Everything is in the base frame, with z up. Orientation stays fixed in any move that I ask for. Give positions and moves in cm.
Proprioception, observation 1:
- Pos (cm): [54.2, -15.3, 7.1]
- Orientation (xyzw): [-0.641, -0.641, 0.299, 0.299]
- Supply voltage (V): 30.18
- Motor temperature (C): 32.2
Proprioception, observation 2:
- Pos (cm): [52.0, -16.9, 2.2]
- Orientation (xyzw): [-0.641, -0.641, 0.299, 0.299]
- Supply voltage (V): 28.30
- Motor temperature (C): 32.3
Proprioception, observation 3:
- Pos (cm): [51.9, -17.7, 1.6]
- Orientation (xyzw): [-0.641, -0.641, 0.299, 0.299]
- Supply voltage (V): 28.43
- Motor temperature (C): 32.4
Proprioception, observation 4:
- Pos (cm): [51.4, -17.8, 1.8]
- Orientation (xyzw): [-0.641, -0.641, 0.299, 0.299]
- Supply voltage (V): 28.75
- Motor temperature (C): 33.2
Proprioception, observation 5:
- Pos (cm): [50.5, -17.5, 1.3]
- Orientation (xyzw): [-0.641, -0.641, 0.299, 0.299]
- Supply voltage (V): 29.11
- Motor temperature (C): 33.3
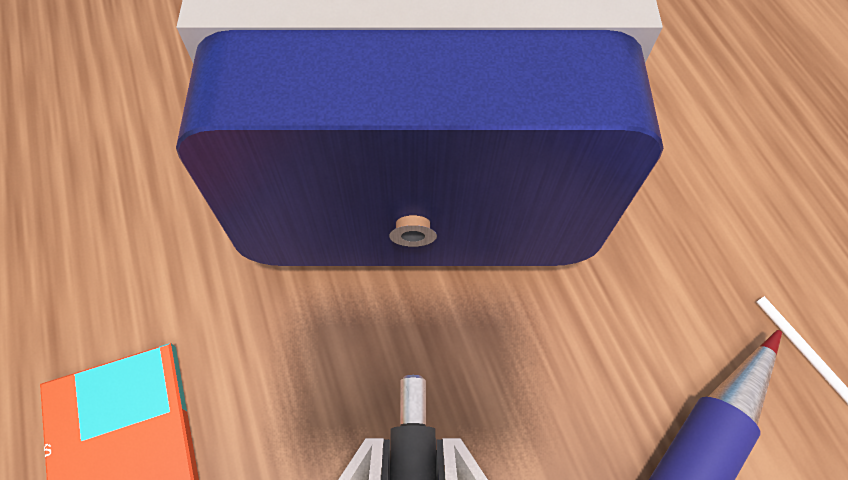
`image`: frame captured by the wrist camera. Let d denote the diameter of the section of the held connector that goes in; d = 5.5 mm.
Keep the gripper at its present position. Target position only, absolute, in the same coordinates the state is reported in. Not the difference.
[50.5, -17.5, 1.3]

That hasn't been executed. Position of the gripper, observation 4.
[51.4, -17.8, 1.8]
